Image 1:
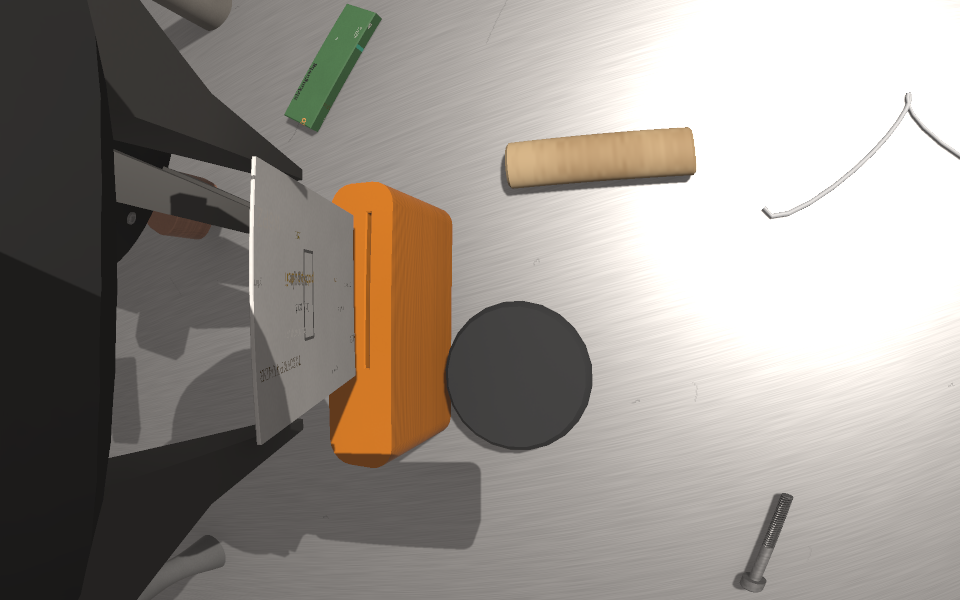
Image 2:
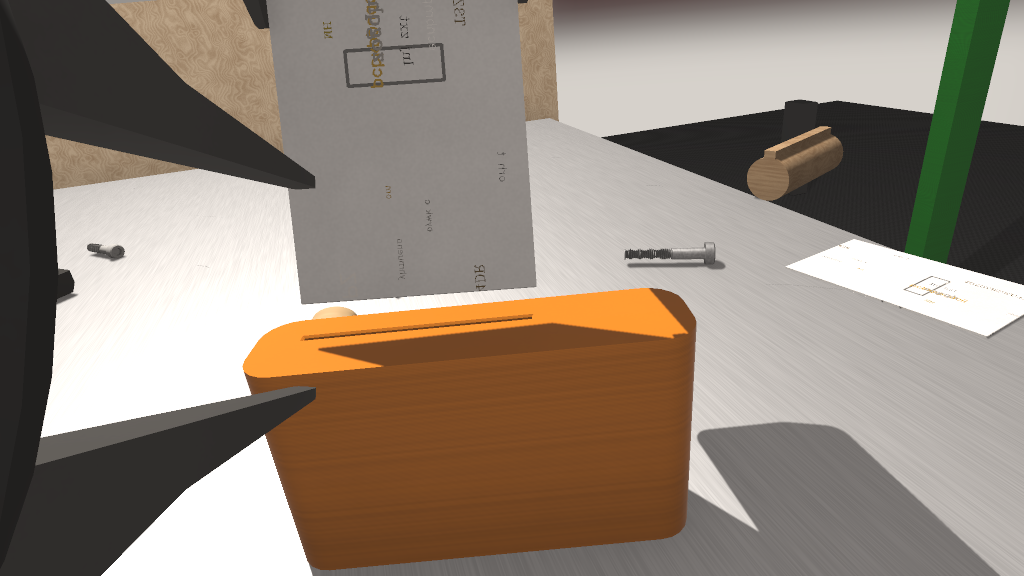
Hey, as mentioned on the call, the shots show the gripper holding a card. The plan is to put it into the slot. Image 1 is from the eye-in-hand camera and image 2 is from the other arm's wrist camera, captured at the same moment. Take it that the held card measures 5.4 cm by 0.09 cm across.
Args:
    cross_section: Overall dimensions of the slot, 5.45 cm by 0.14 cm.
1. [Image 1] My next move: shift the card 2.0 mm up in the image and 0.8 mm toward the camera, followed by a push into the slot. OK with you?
No. Tilt the card's rear end 18° away from the camera, pivoting on its tip. Then make that move, and guide it straight in.
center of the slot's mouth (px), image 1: (367,290)
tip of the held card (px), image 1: (352,295)
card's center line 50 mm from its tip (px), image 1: (308,298)
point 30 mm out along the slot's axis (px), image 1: (318,288)
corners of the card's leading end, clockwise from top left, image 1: (350,219), (353,219), (355,371), (352,371)
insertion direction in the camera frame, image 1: [0.31, 0.01, 0.95]
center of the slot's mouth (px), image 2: (417,327)
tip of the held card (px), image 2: (419,295)
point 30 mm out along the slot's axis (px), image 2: (395,206)
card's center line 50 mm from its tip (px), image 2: (399,71)
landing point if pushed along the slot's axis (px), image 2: (425,328)
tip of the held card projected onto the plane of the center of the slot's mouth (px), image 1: (364,295)
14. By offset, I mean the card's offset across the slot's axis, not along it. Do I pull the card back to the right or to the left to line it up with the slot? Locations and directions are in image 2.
left
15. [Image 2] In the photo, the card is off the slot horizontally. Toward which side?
The right side
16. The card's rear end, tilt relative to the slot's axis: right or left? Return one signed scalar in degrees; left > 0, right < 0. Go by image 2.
-5
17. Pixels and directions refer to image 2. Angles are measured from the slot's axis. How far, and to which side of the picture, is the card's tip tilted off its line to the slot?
5° to the left
